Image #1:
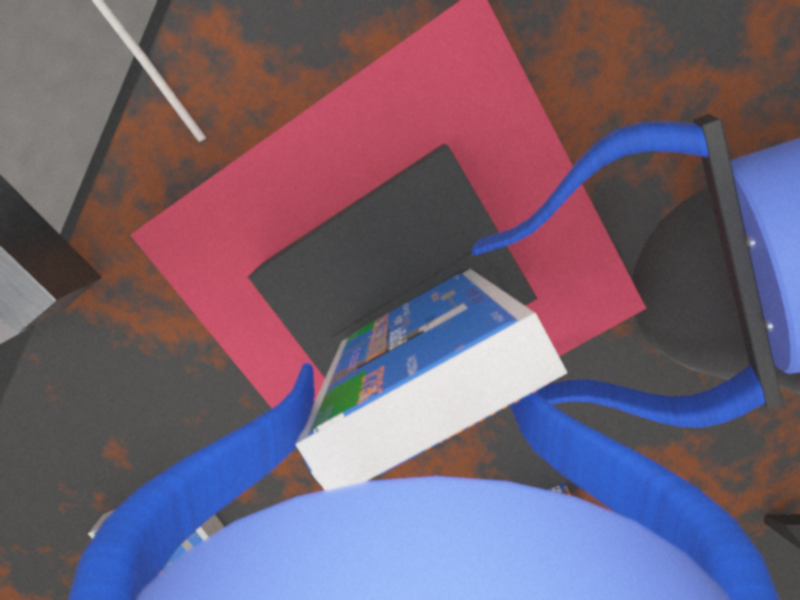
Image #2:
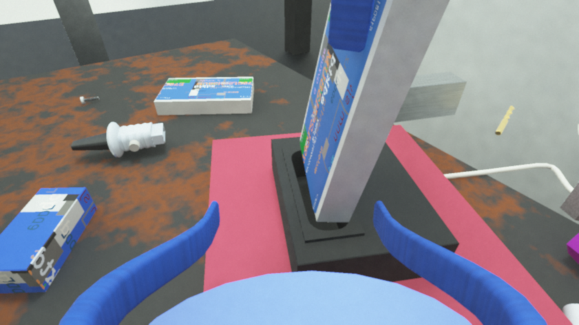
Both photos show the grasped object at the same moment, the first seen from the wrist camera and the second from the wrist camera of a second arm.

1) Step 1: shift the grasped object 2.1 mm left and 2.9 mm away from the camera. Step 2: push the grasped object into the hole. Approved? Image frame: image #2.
Not yet. That move goes the wrong way. Swing the grasped object's back end 9° left and 3° away from the camera, pivoting on its tip. Roll it 3° counterclockwise, as seen from its back end. Move the grasped object 2.1 mm left and 2.9 mm toward the camera. Then push it straight in.

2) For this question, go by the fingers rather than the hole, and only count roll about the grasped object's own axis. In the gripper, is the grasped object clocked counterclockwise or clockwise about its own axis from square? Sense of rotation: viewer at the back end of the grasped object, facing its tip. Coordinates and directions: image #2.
counterclockwise
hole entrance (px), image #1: [420, 320]
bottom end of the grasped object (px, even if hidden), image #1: [413, 321]
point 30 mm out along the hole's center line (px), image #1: [422, 345]
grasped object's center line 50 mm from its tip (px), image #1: [418, 347]
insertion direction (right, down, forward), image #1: [0.00, -0.32, 0.95]
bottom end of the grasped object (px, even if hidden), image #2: [321, 175]
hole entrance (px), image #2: [317, 183]
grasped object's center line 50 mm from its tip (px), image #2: [342, 106]
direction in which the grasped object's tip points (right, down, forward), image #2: [-0.15, 0.74, 0.66]
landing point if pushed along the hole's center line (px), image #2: [320, 181]
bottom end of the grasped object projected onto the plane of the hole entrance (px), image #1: [413, 318]
